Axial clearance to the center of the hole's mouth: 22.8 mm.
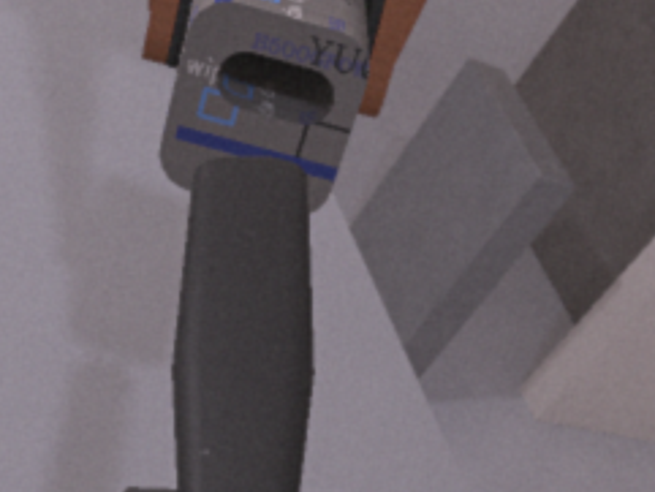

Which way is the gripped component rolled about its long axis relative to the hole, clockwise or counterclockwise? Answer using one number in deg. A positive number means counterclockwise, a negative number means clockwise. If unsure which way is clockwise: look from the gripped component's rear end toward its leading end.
14
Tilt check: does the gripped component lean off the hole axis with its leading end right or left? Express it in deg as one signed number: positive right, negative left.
-2
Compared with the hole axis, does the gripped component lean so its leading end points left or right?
Left
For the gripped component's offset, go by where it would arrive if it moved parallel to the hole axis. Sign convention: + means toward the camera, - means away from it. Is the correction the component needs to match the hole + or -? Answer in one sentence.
The correction is +.
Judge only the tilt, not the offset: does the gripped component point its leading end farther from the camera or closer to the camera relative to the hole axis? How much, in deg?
Closer, 2°
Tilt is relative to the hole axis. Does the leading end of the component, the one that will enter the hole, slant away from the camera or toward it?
toward
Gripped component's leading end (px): (250, 169)
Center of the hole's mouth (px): (275, 88)
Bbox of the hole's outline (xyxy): [216, 51, 334, 124]
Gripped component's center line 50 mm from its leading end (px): (243, 362)
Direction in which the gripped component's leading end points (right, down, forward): [0.01, -0.63, 0.78]
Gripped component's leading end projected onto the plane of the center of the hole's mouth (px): (256, 108)
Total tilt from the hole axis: 2°
